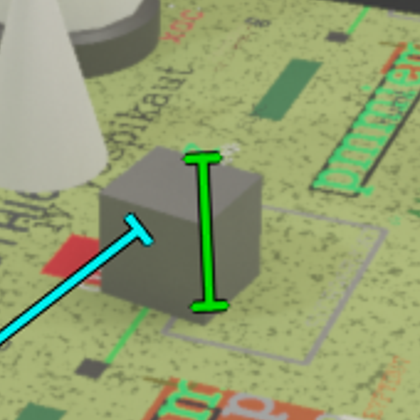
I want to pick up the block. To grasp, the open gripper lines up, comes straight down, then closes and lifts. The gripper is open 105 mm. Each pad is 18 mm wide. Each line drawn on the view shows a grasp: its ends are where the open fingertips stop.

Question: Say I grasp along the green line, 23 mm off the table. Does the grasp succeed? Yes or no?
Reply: Yes
